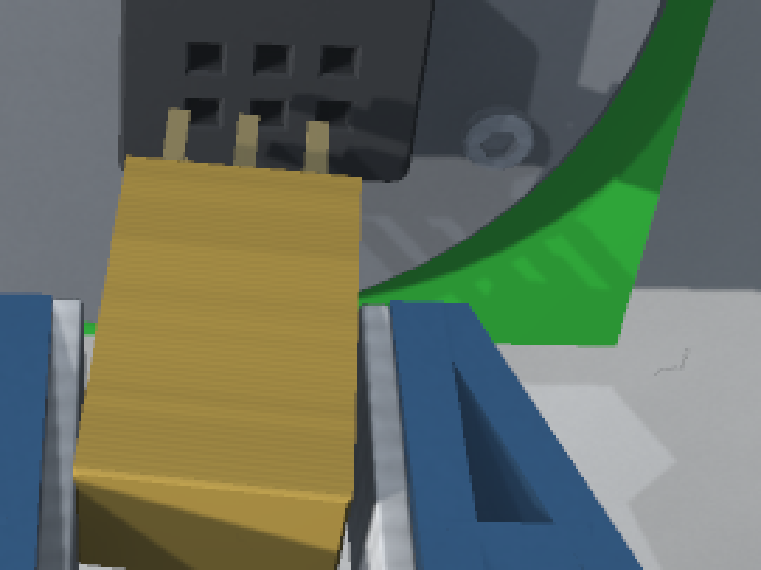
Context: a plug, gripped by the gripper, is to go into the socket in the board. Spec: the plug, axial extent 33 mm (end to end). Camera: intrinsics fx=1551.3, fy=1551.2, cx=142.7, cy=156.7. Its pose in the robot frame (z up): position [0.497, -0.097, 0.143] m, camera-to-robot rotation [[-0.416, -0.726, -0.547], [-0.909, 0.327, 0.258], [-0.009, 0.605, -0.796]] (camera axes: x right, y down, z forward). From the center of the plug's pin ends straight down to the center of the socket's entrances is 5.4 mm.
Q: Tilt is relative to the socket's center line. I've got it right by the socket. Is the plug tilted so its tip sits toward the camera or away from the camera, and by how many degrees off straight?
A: Tip toward the camera, 8.6°

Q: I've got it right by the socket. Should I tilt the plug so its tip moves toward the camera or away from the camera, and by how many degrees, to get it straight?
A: Tip away from the camera, 8.6°

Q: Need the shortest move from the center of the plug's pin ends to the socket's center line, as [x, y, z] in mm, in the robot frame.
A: [0.5, -2.5, 0.0]

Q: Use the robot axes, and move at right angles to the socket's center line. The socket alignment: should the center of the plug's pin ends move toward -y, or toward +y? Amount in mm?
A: 2.5 mm -y

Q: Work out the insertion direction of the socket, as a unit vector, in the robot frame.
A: [0.00, 0.00, -1.00]

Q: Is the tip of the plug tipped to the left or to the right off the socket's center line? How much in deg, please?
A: 7.2 degrees right

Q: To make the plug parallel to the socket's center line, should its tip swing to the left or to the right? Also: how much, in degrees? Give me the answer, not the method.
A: 7.2 degrees left

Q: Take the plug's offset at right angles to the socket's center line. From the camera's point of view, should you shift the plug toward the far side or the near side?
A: The near side

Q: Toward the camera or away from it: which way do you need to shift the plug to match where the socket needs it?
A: Toward
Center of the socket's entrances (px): [271, 88]
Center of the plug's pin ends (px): [246, 146]
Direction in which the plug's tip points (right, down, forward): [0.12, -0.72, 0.68]
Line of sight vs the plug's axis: 46.0 degrees
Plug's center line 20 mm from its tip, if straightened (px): [260, 332]
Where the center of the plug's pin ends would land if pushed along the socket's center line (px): [243, 104]
